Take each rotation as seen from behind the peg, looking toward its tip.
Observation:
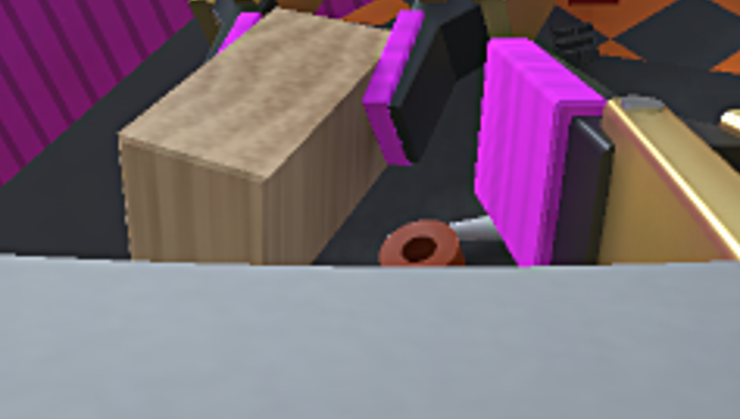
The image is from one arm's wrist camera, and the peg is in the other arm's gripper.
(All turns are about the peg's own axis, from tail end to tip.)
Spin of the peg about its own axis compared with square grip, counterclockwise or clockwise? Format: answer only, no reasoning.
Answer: Counterclockwise
